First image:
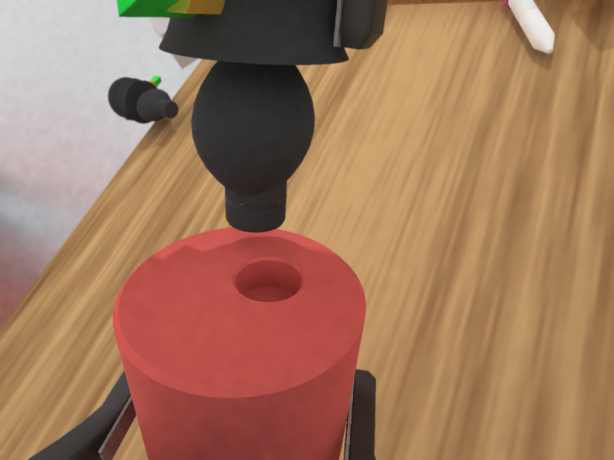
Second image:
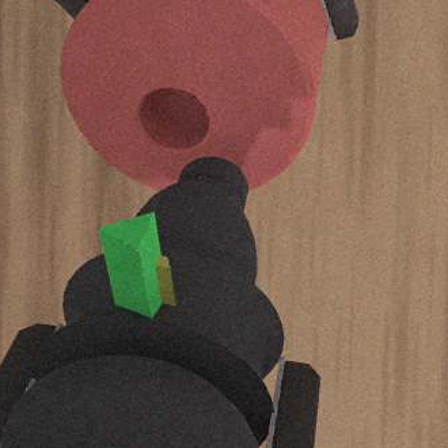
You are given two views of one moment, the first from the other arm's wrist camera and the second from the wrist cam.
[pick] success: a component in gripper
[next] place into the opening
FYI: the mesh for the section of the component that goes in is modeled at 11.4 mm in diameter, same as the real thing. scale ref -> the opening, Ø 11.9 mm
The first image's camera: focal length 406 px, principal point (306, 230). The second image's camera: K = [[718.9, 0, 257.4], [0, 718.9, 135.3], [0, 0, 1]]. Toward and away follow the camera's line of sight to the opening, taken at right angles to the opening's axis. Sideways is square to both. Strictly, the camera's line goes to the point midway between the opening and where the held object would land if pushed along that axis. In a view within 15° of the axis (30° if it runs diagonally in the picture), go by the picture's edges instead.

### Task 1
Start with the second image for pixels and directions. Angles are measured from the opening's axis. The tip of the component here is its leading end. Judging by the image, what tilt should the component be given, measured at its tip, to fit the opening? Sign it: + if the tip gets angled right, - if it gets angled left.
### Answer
2°

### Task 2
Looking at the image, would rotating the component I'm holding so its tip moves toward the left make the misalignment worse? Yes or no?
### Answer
Yes

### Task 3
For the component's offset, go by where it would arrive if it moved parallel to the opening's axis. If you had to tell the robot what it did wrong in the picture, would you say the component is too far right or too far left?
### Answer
I'd say it's too far right.

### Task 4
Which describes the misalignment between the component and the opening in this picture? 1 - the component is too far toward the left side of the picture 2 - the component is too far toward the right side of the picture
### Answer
2

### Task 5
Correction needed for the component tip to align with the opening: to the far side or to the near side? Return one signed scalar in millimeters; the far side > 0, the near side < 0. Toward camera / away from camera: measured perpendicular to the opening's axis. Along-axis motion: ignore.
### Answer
-4

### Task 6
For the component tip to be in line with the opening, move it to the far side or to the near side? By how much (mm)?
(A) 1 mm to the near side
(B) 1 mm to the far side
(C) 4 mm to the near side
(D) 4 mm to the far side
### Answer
C

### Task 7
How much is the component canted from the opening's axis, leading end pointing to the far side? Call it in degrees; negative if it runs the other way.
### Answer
-2
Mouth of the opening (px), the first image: (269, 277)
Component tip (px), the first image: (255, 218)
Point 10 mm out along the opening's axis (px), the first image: (269, 230)
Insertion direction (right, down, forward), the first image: [-0.06, 0.85, 0.53]
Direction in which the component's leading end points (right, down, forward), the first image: [-0.07, 0.87, 0.49]
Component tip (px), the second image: (214, 182)
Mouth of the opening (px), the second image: (173, 121)
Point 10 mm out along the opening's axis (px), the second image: (157, 155)
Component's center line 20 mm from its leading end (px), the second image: (188, 272)
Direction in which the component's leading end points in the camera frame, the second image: [0.14, -0.58, 0.81]
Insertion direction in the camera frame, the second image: [0.15, -0.54, 0.83]
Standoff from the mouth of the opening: 6 mm
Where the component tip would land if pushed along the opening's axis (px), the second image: (221, 161)
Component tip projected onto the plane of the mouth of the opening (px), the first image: (256, 244)

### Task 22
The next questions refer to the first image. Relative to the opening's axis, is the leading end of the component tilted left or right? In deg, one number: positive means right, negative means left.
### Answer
-1

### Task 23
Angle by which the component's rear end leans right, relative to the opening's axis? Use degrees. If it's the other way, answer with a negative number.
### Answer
1
